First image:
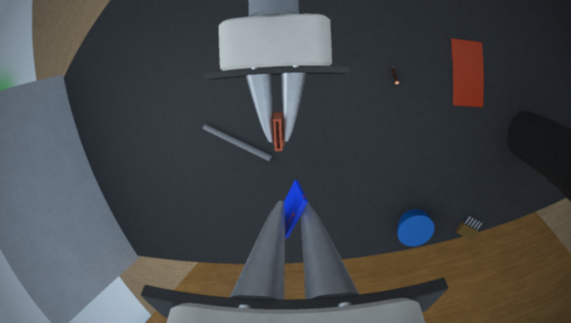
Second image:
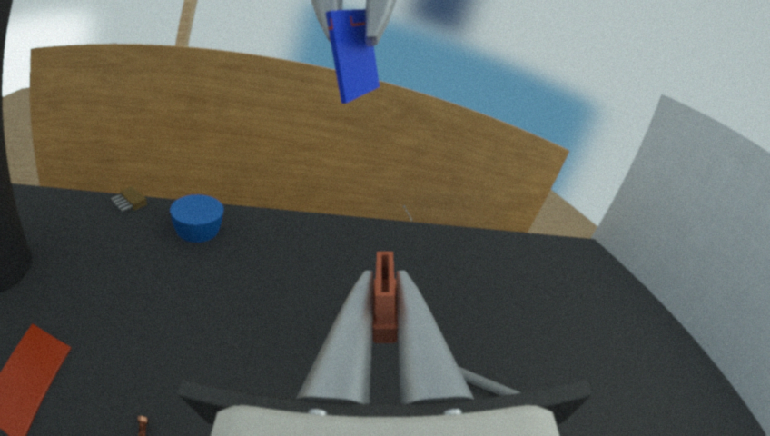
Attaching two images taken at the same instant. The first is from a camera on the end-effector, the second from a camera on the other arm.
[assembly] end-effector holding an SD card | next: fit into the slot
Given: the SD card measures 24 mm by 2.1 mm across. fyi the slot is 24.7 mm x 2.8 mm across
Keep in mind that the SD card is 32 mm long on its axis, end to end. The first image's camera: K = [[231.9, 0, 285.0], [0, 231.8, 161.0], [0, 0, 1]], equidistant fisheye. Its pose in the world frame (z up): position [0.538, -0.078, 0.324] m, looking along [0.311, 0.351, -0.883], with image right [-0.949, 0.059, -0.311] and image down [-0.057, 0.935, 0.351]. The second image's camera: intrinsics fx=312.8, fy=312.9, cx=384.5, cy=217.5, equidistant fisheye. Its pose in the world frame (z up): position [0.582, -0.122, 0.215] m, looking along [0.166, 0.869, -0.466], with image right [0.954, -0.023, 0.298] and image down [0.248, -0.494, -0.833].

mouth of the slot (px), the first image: x=277, y=135
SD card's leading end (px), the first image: x=288, y=196
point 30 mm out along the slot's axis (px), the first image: x=276, y=148
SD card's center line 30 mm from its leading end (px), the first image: x=295, y=218
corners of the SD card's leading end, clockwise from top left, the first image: x=295, y=179, x=298, y=180, x=282, y=211, x=279, y=210
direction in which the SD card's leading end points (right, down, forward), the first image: [-0.11, -0.26, 0.96]
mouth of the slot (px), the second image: x=384, y=271
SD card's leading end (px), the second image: x=362, y=94
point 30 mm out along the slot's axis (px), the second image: x=384, y=197
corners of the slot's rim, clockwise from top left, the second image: x=381, y=254, x=388, y=254, x=389, y=291, x=380, y=291
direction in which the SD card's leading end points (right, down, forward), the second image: [0.13, 0.81, 0.57]
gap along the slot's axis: 63 mm
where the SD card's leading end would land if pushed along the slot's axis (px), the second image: x=365, y=244
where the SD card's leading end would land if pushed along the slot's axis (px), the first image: x=288, y=157

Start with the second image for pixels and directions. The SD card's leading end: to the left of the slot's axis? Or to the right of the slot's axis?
left

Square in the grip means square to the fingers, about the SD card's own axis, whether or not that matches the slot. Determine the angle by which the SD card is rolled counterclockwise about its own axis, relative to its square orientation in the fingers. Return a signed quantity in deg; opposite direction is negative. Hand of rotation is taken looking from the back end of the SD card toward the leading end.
-27

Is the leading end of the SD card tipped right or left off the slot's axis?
right

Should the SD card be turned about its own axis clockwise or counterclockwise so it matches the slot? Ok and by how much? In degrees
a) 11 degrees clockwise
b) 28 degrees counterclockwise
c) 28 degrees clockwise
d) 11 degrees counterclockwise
b

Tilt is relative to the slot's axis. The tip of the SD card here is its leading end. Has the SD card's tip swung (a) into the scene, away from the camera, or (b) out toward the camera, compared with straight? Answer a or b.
a

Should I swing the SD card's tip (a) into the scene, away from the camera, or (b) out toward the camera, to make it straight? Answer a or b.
b

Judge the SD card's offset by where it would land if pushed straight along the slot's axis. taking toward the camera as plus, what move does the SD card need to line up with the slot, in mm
+21 mm

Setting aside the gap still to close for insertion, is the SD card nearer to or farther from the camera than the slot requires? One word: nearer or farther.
farther
